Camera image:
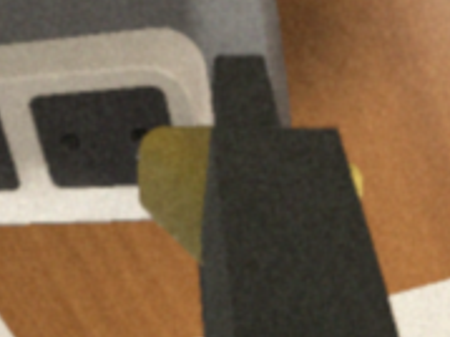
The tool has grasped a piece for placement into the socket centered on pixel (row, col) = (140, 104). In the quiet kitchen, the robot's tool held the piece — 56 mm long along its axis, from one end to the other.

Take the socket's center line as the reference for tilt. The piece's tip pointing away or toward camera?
away
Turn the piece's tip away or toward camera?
toward
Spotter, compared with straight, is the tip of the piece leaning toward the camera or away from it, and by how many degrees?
Away from the camera, 26.2°
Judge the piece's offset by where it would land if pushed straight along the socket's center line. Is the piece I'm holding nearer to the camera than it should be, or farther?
It's nearer than it should be.
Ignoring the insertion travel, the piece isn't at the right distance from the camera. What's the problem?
It's too close to the camera.
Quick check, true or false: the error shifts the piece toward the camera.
True
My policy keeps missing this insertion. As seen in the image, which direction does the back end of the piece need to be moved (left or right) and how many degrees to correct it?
Left, 22.8 degrees
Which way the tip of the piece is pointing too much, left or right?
It points too much to the left.
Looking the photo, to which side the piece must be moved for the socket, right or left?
Left
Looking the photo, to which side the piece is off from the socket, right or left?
Right
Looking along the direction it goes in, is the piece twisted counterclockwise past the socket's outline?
No.
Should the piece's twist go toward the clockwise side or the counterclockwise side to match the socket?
counterclockwise
